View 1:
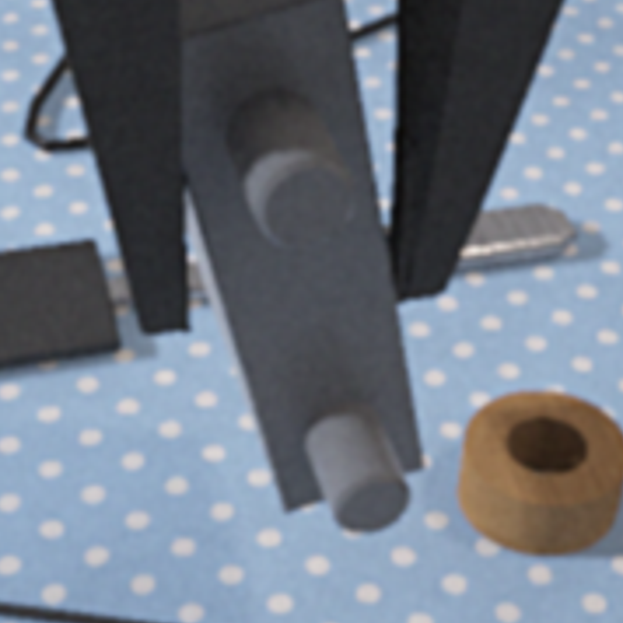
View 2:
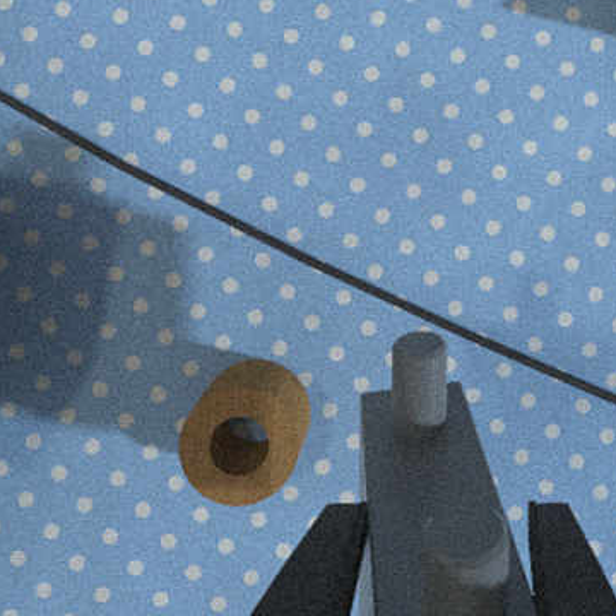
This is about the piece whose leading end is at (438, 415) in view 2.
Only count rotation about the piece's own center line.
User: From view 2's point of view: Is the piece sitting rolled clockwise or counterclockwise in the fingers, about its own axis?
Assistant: counterclockwise

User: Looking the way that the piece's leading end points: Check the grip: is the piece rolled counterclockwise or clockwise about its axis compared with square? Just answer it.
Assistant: clockwise

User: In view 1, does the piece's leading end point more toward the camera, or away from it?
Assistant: toward
